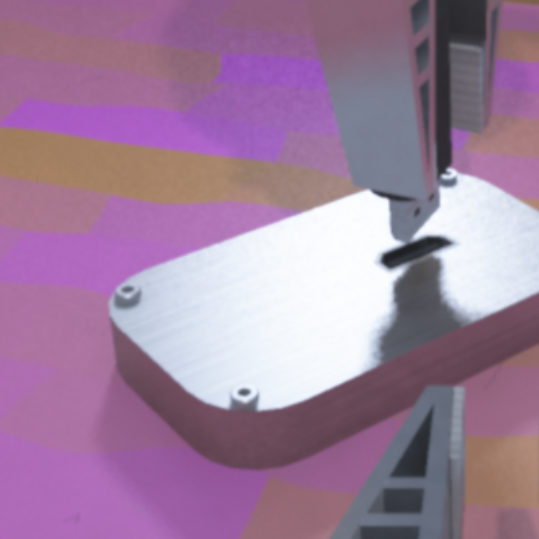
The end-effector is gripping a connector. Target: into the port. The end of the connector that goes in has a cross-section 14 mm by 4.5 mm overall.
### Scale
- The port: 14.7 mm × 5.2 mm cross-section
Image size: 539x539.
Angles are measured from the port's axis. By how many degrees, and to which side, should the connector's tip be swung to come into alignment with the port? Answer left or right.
3 degrees, left

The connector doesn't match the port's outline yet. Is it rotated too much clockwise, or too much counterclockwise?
It's rotated too much counterclockwise.

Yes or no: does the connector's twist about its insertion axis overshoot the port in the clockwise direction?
No

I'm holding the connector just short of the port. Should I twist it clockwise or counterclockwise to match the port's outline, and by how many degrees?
Clockwise, 27 degrees.

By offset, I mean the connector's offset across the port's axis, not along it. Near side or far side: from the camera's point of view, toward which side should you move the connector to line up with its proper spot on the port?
Near side
